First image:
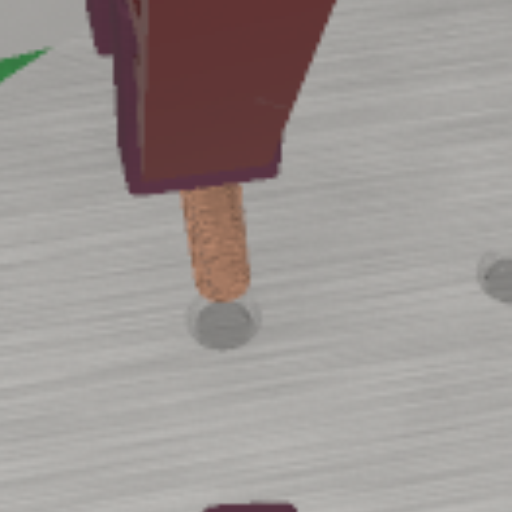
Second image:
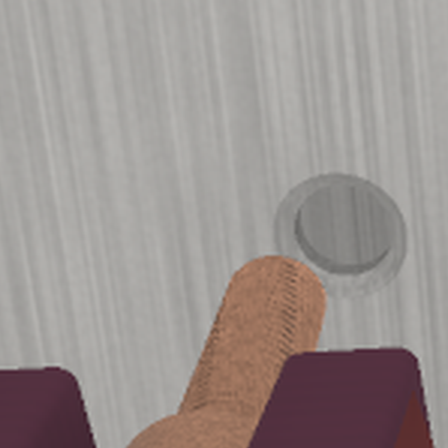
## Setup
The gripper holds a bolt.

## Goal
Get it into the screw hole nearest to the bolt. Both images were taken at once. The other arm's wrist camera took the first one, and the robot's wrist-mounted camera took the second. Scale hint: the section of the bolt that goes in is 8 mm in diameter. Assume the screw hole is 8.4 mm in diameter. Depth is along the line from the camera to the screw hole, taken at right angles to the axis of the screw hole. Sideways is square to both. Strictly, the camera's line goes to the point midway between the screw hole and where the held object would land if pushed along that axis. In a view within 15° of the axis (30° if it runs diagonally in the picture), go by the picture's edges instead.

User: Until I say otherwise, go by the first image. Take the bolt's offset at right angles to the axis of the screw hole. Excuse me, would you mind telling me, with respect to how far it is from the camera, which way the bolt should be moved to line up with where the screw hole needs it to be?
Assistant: Farther from the camera

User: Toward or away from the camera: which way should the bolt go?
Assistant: Away from the camera

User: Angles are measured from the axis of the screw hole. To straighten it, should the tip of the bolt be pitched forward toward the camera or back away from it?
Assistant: The tip should be pitched back away from the camera.

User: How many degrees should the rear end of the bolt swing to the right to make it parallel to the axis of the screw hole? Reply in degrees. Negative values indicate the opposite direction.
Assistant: 0

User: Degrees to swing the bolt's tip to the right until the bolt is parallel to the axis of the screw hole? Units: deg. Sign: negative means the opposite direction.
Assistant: 0
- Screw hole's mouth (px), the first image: (223, 317)
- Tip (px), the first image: (223, 281)
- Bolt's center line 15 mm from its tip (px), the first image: (213, 208)
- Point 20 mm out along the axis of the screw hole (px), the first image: (213, 236)
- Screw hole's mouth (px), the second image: (340, 237)
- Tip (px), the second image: (276, 299)
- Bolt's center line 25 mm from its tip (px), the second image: (232, 436)
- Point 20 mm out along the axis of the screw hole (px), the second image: (297, 327)
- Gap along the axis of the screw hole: 13.2 mm
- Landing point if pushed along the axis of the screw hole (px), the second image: (306, 241)
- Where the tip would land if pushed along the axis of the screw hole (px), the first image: (229, 333)
